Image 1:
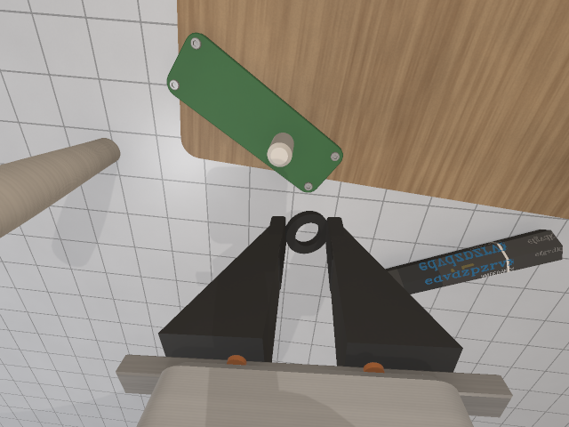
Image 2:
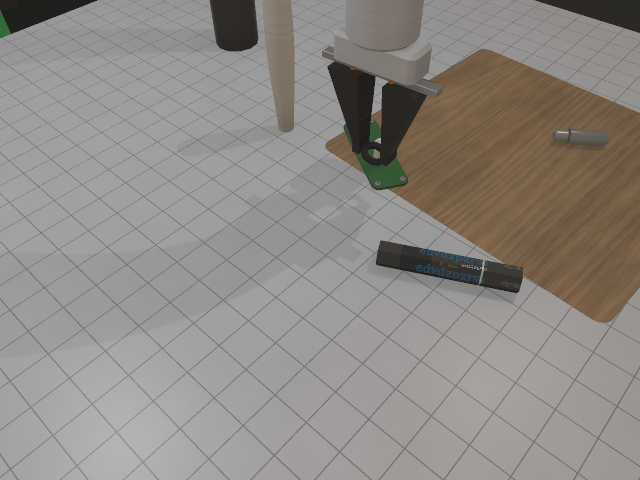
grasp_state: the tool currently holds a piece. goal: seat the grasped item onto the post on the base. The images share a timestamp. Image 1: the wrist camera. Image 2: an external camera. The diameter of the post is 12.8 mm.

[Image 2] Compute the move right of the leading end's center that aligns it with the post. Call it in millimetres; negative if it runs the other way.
+6.0
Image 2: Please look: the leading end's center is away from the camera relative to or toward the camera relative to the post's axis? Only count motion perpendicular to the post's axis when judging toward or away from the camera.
toward
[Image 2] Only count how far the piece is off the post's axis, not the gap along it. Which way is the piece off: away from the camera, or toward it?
toward
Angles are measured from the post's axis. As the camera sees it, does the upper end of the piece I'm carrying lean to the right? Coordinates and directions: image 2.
Yes
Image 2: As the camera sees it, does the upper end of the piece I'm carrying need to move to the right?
No
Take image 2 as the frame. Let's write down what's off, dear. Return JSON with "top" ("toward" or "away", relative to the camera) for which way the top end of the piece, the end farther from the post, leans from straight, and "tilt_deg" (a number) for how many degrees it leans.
{"top": "toward", "tilt_deg": 10}
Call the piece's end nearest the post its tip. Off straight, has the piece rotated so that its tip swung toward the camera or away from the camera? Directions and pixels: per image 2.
Away from the camera
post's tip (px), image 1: [279, 156]
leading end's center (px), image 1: [305, 230]
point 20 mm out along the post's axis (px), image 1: [275, 169]
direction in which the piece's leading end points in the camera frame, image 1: [-0.25, -0.46, 0.85]
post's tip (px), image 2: [381, 140]
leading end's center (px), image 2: [373, 155]
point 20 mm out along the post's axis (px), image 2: [382, 122]
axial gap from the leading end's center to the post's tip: 12.9 mm
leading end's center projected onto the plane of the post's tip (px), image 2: [373, 166]
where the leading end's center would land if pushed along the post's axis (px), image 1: [306, 218]
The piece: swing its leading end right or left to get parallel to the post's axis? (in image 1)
right
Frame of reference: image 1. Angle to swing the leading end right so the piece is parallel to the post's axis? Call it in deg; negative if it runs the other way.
+19
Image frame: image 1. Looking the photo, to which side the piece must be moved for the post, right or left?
Left
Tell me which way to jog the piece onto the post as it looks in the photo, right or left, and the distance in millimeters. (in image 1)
Left, 18.1 millimeters
